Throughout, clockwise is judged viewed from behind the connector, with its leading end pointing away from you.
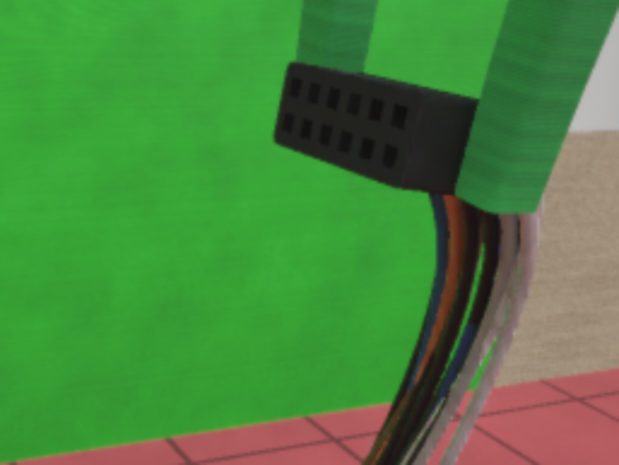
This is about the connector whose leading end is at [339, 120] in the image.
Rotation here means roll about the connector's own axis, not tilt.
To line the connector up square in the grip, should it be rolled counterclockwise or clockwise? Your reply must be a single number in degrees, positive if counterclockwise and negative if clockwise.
6
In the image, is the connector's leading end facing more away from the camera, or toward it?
toward
